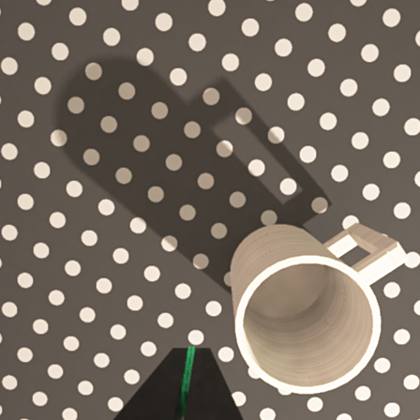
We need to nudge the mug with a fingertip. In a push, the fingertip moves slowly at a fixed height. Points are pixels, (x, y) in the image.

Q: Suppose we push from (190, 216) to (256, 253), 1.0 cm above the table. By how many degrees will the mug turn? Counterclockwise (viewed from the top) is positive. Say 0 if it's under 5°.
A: 0
